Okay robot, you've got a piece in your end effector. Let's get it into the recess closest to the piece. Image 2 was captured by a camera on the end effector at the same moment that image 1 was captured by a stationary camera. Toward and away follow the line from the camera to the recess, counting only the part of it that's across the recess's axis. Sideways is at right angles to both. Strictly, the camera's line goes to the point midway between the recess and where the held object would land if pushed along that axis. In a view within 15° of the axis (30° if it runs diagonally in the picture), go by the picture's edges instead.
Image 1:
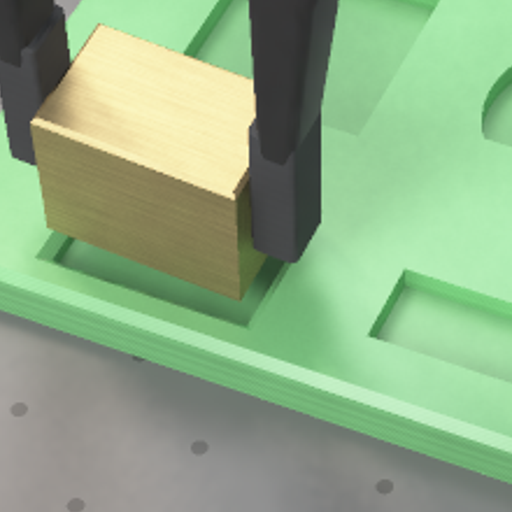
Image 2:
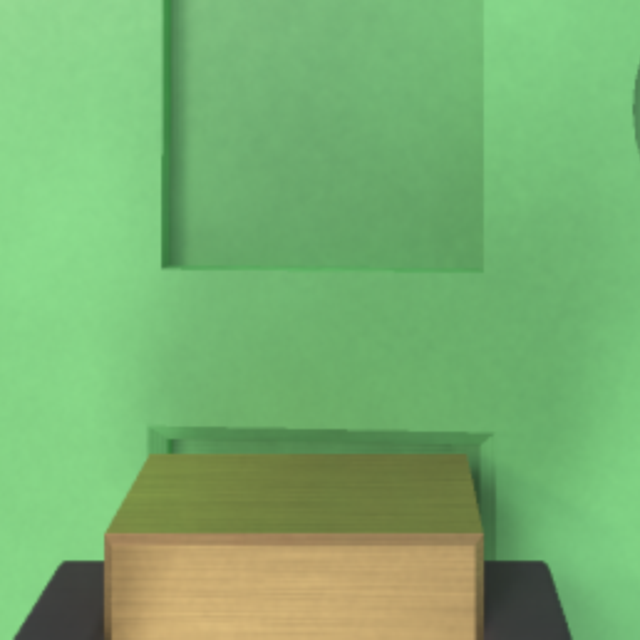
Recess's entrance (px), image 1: [179, 234]
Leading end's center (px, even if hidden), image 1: [174, 217]
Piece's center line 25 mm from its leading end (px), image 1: [166, 122]
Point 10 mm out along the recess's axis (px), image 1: [173, 195]
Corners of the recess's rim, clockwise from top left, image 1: [116, 155], [307, 216], [246, 318], [50, 253]
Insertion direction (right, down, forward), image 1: [0.00, 0.57, 0.82]
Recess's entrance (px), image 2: [320, 551]
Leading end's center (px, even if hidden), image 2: [308, 553]
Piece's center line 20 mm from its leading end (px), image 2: [298, 622]
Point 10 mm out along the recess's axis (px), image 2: [308, 579]
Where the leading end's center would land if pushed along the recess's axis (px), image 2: [312, 544]
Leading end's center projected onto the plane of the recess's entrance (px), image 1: [176, 230]
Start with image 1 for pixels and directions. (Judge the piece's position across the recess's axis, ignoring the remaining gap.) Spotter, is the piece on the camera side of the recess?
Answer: No
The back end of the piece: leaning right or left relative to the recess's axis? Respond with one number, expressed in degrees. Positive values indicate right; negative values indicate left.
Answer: 3
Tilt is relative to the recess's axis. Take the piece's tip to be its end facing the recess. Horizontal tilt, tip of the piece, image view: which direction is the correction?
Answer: Right
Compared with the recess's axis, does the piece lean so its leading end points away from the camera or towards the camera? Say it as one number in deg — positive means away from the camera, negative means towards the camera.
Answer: 4
